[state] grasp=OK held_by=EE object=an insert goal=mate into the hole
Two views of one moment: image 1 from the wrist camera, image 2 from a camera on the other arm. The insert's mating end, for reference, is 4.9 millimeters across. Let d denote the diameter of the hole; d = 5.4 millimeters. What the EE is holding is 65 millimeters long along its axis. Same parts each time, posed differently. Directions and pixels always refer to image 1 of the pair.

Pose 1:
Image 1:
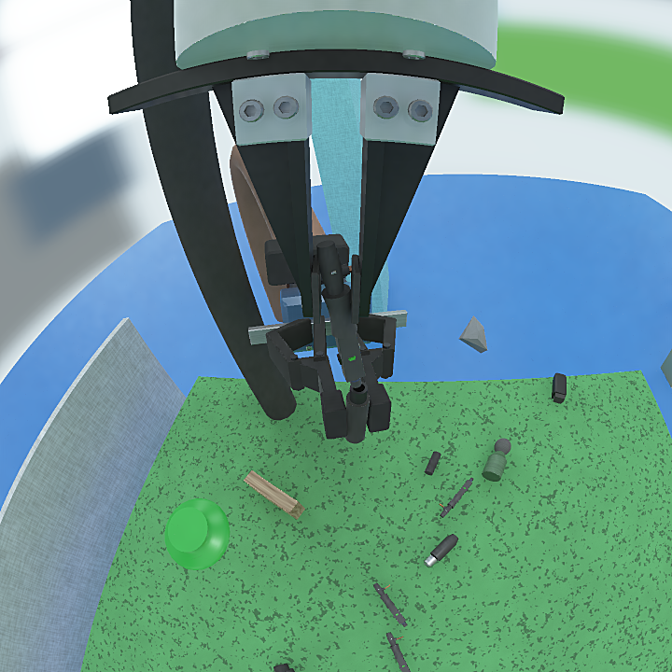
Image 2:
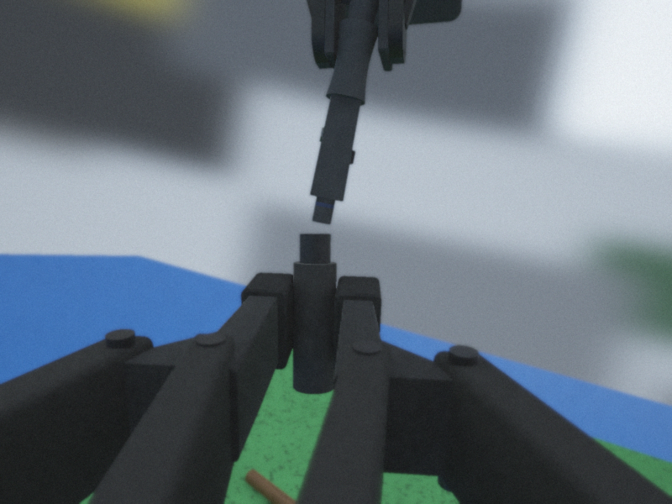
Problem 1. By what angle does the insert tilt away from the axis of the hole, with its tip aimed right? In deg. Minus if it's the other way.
10.5

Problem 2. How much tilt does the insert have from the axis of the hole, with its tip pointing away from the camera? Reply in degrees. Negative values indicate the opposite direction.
1.9

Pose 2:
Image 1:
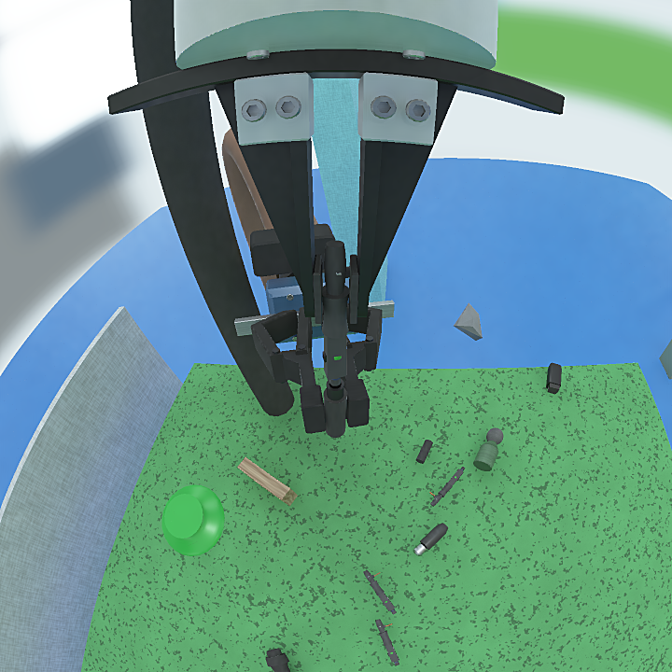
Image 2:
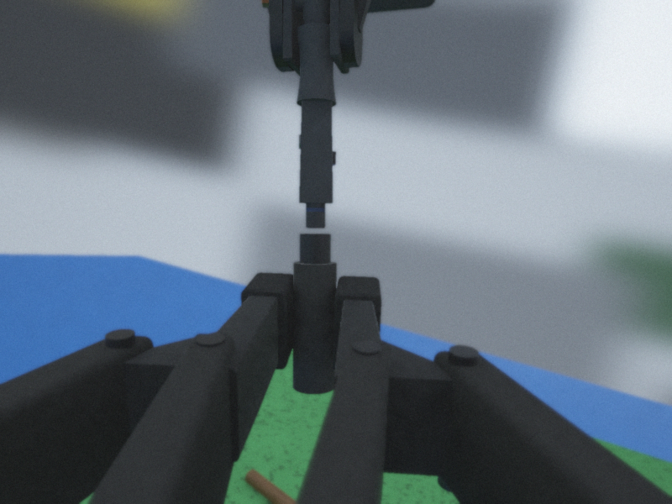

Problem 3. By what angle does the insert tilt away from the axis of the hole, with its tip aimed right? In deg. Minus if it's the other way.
-0.1

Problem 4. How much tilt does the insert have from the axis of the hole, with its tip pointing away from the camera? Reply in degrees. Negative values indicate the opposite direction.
0.0
